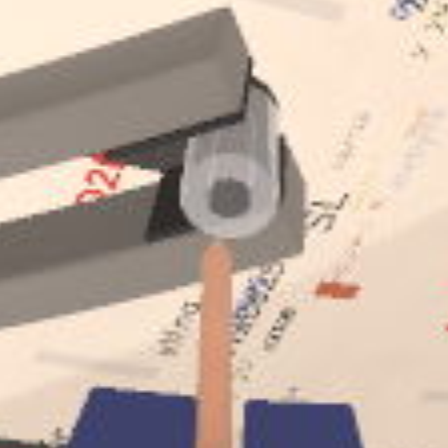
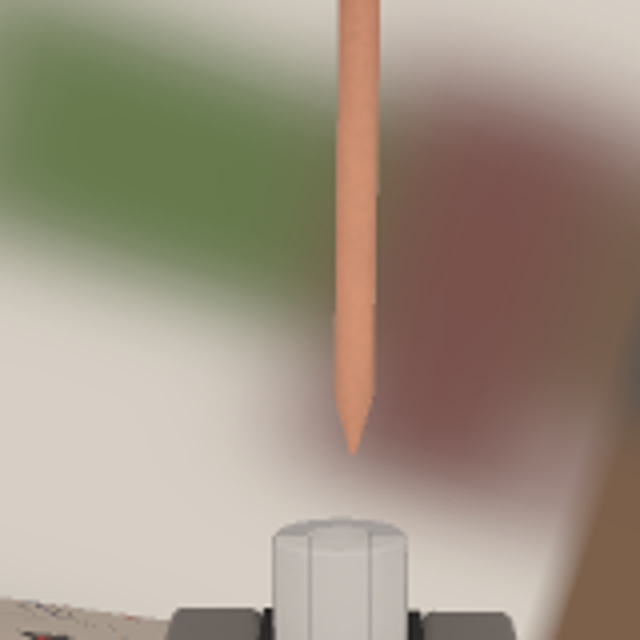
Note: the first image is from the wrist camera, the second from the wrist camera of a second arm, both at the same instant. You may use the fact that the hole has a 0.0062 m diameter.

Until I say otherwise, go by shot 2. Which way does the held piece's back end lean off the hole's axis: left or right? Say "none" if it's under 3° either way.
none
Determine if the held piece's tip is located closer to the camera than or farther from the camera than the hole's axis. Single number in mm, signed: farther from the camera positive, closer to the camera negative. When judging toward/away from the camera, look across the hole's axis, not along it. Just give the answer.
-1.7
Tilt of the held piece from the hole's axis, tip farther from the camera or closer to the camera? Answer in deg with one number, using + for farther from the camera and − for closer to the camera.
-1.9
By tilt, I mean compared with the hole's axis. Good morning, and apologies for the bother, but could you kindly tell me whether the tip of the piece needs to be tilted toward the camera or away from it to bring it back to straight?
Away
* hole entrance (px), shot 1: (229, 198)
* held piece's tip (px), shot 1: (217, 238)
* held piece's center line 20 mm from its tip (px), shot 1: (215, 322)
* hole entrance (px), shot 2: (339, 534)
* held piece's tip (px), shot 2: (352, 454)
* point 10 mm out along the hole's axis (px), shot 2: (339, 432)
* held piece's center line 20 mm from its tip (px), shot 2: (356, 234)
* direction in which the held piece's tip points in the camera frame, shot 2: [-0.01, 0.95, 0.31]
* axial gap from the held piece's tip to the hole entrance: 8.3 mm
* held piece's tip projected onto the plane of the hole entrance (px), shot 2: (352, 538)
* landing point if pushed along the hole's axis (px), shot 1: (220, 209)
